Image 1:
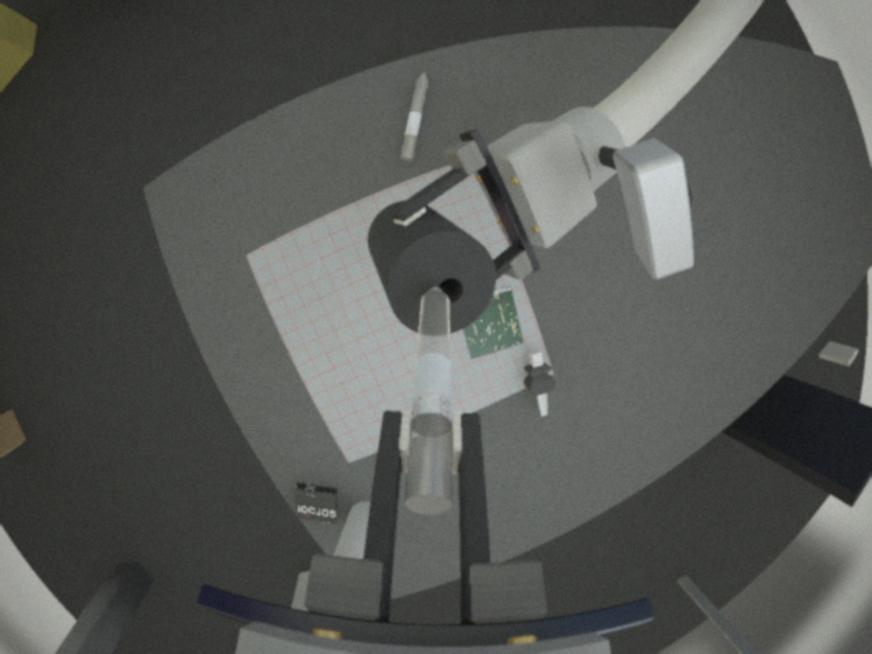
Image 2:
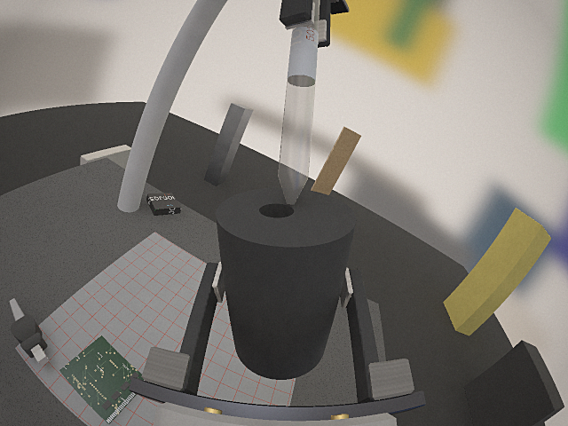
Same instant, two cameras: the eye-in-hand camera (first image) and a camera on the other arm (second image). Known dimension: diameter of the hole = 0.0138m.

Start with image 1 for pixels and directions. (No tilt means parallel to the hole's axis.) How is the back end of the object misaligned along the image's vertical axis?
Tilted down

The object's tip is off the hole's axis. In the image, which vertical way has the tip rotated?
Up

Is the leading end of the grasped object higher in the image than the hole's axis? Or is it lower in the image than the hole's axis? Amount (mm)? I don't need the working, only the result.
2 mm higher

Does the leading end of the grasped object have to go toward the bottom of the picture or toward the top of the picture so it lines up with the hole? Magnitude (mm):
2 mm down

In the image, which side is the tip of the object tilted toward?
Right

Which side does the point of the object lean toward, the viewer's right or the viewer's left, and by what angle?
The viewer's right, 17°

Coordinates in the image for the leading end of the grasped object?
(435, 289)

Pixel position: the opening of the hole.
(450, 290)

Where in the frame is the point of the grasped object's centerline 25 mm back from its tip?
(434, 319)

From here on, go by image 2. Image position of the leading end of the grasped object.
(290, 204)

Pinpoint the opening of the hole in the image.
(276, 210)

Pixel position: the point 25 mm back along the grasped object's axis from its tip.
(295, 144)

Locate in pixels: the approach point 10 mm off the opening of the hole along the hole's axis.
(277, 186)

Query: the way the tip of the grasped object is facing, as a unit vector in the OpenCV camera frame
[-0.09, 0.99, 0.11]

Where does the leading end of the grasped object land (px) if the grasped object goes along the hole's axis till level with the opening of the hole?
(290, 205)

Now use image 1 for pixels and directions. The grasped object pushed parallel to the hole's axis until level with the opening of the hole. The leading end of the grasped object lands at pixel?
(435, 288)
